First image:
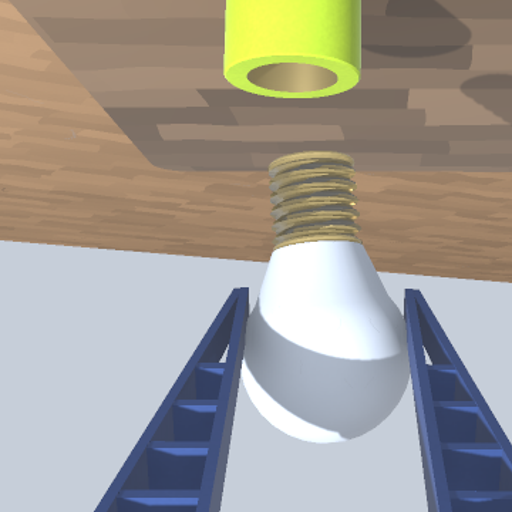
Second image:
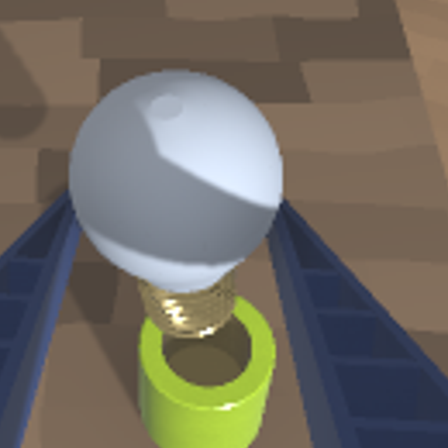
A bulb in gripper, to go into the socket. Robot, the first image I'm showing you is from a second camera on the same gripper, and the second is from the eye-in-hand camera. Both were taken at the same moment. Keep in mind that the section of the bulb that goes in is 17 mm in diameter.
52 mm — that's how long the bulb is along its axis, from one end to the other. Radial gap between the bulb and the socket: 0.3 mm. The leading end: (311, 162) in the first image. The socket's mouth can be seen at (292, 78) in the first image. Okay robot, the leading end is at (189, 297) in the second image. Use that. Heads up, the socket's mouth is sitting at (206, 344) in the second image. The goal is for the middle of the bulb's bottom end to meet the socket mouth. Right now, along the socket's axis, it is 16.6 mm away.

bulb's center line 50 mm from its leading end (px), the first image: (332, 431)
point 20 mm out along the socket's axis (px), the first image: (290, 179)
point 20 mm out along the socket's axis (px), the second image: (211, 290)
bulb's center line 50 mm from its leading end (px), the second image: (167, 116)
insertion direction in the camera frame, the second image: [0.04, 0.66, 0.75]
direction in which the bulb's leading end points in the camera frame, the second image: [0.13, 0.63, 0.76]
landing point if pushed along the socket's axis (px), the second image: (186, 342)
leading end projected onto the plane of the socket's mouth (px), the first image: (312, 78)
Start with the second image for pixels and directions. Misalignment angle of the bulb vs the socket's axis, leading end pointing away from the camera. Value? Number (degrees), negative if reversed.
2
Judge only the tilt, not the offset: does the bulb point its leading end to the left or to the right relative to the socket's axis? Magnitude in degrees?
right, 5°
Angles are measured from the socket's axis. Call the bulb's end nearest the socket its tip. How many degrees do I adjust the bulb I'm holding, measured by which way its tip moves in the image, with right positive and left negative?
-5°
